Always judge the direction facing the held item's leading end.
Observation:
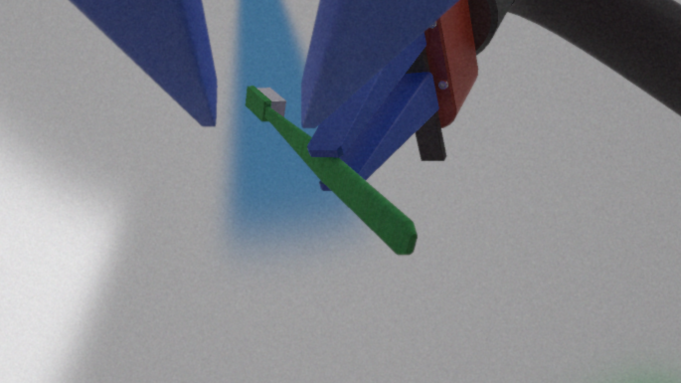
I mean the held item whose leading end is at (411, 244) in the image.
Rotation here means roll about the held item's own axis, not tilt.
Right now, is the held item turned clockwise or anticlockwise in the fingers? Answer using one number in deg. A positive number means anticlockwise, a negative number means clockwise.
-24
